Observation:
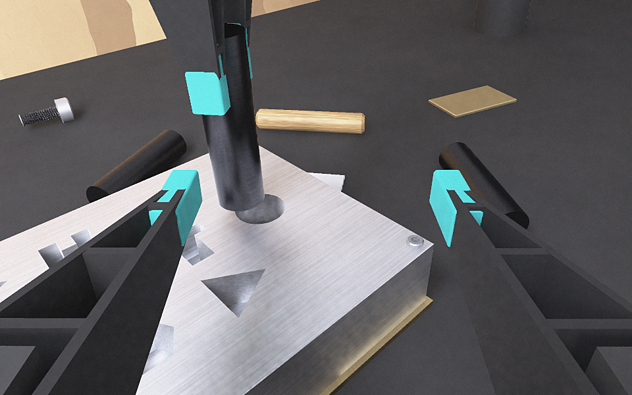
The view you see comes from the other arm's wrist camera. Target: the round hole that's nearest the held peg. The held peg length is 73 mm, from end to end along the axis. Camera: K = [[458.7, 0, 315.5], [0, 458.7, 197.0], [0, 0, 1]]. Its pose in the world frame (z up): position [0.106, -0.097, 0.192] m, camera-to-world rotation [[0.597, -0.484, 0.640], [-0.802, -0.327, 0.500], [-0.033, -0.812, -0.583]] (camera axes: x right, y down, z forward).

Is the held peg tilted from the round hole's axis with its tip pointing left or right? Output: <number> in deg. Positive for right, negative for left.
0.0
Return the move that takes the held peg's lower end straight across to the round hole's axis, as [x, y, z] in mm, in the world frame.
[5.6, -5.1, 0.0]
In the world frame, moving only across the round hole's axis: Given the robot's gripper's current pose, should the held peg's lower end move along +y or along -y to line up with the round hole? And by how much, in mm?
5 mm -y
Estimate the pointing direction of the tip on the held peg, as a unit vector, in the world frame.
[0.00, 0.00, -1.00]
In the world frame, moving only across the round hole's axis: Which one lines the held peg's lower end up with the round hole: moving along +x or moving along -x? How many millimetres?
6 mm +x
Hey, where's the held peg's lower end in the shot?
(241, 197)
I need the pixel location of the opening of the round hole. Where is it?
(260, 208)
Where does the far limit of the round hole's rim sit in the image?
(257, 194)
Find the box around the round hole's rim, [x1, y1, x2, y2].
[235, 194, 285, 224]
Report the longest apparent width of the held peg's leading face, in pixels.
47
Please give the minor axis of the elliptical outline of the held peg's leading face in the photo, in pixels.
26
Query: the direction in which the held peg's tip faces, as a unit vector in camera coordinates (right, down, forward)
[0.03, 0.81, 0.58]
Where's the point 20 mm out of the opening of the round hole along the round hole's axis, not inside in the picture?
(255, 171)
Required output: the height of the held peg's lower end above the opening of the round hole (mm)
8
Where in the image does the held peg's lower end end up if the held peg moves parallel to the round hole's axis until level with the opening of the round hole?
(243, 210)
